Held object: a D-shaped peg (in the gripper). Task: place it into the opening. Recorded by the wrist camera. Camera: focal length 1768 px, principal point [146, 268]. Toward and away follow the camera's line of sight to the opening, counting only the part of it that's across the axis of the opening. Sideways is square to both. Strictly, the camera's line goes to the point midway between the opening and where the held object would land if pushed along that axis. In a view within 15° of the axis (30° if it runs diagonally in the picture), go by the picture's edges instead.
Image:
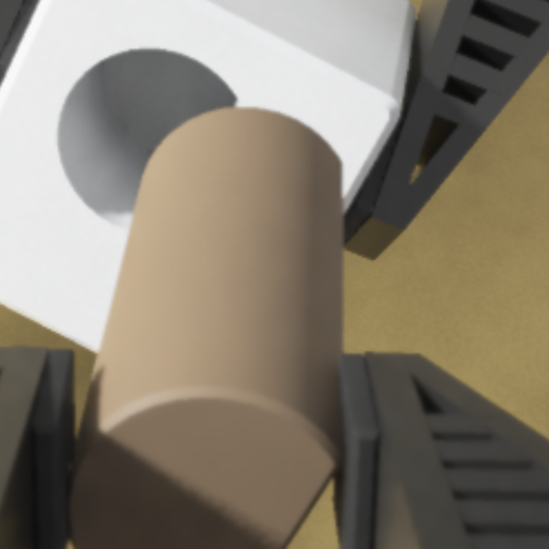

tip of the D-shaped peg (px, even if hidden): [246, 205]
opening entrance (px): [153, 144]
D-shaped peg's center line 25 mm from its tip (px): [233, 314]
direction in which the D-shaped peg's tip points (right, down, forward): [0.10, -0.44, 0.89]
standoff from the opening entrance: 17 mm
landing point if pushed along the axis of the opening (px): [265, 152]
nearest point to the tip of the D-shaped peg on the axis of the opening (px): [125, 195]

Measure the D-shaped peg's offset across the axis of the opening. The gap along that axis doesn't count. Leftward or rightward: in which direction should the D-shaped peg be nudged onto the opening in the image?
Leftward

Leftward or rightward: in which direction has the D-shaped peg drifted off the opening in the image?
Rightward

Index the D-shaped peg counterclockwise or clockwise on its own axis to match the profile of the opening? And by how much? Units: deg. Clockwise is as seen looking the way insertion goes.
1° counterclockwise

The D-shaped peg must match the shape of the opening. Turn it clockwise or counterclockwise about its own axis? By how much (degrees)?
1° counterclockwise

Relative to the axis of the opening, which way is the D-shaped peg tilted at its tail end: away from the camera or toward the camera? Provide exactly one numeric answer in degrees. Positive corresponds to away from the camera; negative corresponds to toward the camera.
1

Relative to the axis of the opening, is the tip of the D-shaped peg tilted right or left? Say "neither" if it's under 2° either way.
left

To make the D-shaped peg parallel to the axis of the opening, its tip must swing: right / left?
right
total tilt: 6°
